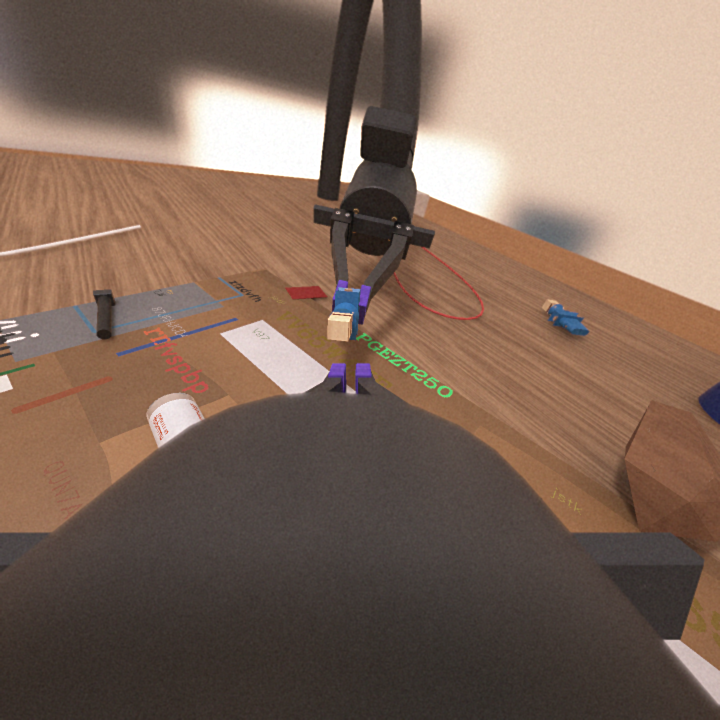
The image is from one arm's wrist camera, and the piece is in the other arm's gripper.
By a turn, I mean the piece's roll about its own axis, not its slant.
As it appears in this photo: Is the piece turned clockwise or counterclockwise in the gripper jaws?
counterclockwise
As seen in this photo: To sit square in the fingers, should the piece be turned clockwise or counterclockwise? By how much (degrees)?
7.4 degrees clockwise
